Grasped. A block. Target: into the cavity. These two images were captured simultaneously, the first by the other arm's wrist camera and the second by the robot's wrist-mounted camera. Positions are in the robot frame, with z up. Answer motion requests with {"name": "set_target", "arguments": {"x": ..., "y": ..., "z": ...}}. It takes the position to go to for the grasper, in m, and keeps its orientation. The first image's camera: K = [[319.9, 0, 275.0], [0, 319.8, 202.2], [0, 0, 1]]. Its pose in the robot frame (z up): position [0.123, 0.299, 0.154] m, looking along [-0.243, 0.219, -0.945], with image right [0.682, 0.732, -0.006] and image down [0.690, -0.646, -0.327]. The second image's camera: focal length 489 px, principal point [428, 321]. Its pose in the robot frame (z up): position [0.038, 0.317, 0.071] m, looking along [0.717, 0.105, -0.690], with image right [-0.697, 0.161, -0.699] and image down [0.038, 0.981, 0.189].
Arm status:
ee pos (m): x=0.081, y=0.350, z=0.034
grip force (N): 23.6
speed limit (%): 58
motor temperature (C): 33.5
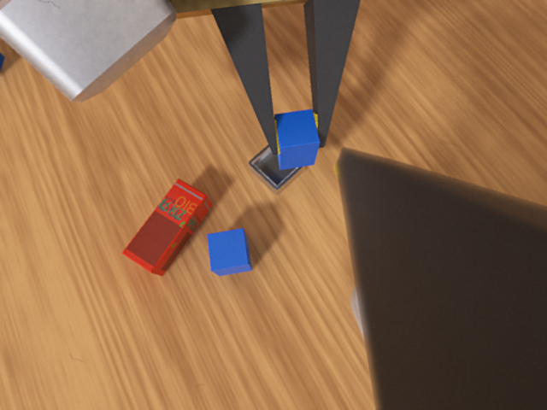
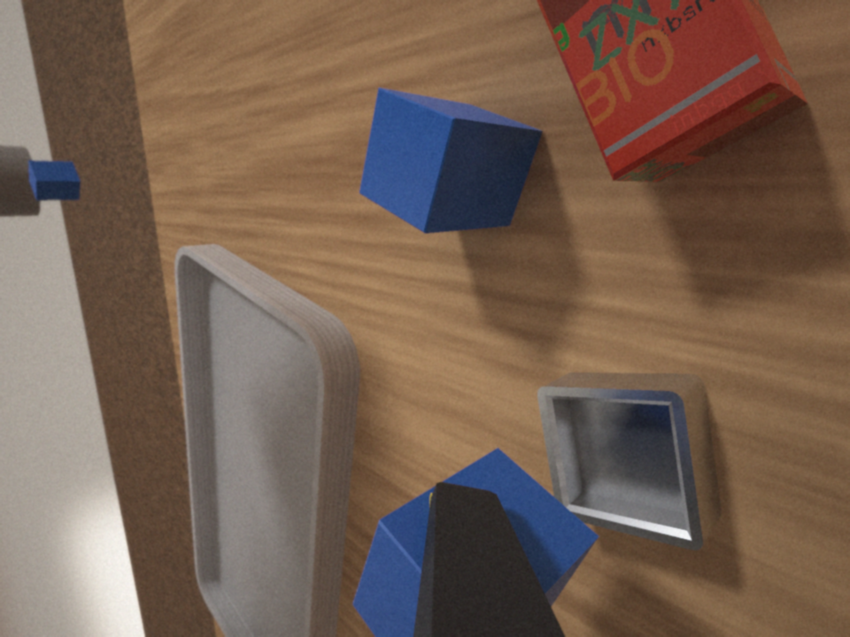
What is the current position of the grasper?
x=0.081, y=0.350, z=0.034
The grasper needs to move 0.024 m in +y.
{"name": "set_target", "arguments": {"x": 0.081, "y": 0.374, "z": 0.034}}
